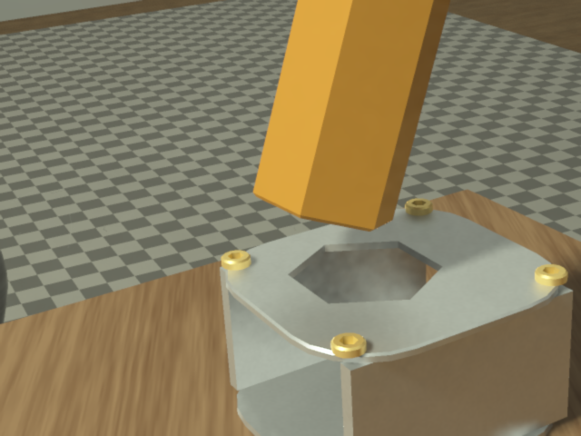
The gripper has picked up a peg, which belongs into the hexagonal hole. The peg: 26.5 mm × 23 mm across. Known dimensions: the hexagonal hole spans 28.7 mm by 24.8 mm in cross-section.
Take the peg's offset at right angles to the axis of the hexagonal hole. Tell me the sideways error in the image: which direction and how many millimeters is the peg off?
Left, 7.2 mm
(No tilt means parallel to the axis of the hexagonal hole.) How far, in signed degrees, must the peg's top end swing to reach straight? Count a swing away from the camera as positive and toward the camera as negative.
-11°
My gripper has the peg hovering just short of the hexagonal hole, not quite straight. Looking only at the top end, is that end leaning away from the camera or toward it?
Away from the camera.
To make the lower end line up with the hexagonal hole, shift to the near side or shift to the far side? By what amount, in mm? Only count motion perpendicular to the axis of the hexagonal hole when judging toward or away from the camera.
0.4 mm to the far side
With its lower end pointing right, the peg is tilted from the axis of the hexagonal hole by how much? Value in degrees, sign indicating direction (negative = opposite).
-16
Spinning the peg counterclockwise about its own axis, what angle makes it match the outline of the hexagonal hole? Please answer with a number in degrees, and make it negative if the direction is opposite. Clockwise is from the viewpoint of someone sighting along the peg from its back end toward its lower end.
-9
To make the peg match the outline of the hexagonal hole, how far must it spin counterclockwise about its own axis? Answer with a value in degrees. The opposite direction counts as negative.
-9
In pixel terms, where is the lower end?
(323, 210)
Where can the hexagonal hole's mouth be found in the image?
(365, 270)
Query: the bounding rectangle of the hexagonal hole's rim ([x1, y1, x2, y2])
[292, 241, 438, 303]
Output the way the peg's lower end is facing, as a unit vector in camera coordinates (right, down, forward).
[-0.23, 0.95, 0.21]
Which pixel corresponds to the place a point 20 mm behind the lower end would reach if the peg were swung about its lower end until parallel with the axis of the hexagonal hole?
(317, 103)
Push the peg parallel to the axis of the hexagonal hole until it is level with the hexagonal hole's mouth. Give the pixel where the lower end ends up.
(326, 273)
